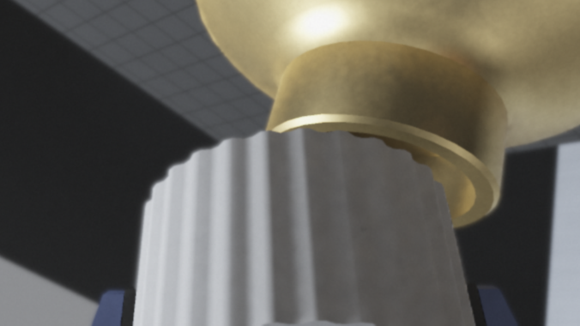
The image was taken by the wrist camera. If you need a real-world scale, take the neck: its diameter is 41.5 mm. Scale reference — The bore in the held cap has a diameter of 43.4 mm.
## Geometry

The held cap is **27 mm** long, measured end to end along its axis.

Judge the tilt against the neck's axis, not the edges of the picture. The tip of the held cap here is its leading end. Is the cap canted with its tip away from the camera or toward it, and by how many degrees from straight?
Tip away from the camera, 12°

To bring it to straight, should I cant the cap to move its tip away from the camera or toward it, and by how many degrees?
Tip toward the camera, 12°

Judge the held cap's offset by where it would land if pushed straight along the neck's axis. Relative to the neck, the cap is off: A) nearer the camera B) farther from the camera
A

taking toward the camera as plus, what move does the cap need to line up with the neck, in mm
-8 mm

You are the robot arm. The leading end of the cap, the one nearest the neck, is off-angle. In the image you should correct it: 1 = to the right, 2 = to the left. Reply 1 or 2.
1

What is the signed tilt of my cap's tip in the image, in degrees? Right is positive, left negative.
-16°
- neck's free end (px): (374, 181)
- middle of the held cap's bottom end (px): (295, 223)
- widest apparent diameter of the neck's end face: 234 px
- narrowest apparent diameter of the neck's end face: 98 px
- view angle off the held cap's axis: 58 degrees
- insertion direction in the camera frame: [0.27, -0.82, 0.50]
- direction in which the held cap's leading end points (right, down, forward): [0.00, -0.73, 0.69]
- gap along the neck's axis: 14 mm
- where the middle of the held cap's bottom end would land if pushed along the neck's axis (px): (315, 144)
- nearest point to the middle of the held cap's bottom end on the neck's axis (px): (358, 259)
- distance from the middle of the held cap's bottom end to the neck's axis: 14 mm
